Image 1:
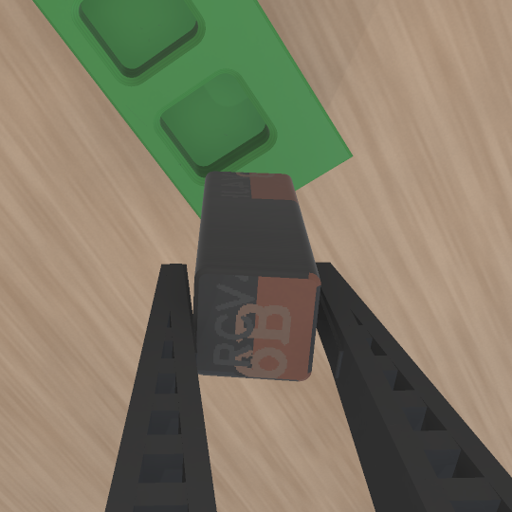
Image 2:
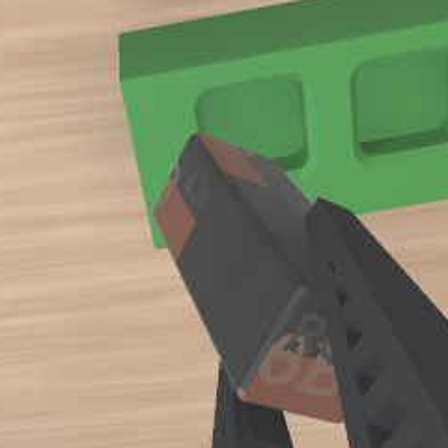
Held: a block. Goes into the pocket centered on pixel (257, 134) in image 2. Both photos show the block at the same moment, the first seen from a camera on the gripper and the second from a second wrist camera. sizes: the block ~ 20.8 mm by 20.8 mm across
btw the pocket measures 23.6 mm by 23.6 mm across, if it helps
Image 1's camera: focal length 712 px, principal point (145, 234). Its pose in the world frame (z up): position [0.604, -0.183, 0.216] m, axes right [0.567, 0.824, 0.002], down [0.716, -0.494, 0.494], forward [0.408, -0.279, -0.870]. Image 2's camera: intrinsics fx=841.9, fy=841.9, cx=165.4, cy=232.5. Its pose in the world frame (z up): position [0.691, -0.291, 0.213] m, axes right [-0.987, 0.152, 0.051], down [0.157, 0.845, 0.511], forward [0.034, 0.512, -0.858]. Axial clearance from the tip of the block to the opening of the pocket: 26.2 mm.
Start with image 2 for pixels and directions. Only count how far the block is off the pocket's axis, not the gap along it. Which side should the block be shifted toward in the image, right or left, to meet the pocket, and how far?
Right, 12.3 mm
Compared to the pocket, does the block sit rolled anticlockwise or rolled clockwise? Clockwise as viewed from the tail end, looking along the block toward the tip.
clockwise
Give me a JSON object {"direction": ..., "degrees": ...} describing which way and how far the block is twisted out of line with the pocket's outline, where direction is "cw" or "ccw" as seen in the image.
{"direction": "cw", "degrees": 36}
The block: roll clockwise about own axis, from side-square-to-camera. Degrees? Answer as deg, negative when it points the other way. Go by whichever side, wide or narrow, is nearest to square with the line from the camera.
-33
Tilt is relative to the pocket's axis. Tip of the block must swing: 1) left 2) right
2
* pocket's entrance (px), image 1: (215, 129)
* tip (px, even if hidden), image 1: (246, 212)
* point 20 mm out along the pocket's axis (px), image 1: (222, 159)
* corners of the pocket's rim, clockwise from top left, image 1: (154, 120), (229, 70), (275, 139), (203, 185)
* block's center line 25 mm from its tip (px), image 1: (248, 251)
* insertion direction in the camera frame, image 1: [0.00, -0.49, 0.87]
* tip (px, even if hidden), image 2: (214, 189)
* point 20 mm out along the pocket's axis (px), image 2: (271, 173)
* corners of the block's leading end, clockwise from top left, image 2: (193, 133), (274, 163), (233, 241), (153, 215)
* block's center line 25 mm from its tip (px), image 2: (252, 248)
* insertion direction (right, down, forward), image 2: [-0.05, -0.51, 0.86]
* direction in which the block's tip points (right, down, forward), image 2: [-0.23, -0.47, 0.85]
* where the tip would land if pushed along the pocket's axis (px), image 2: (202, 137)
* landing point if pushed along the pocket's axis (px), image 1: (234, 168)
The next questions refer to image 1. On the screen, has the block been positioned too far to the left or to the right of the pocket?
It has been positioned too far to the right.
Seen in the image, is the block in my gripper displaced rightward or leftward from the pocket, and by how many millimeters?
Rightward, 2.4 mm
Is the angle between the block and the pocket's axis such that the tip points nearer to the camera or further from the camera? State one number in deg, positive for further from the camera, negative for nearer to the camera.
10
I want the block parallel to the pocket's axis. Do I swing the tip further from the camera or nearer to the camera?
nearer
